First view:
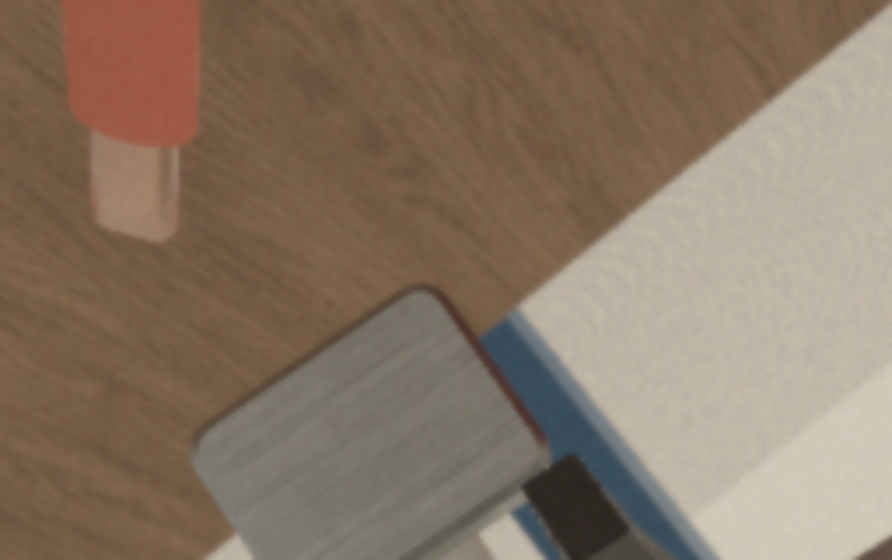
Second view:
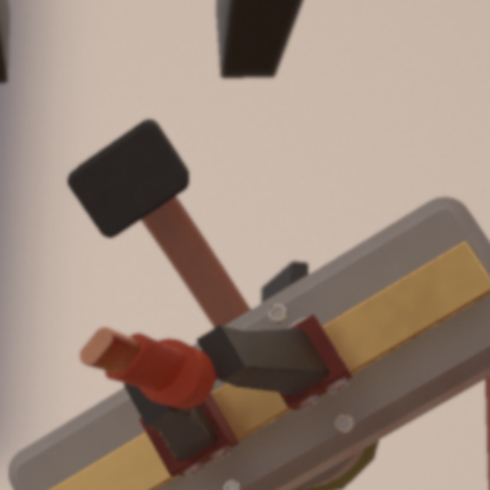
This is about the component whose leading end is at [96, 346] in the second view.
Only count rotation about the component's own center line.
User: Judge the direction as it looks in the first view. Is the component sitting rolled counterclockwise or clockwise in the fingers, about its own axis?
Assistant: clockwise
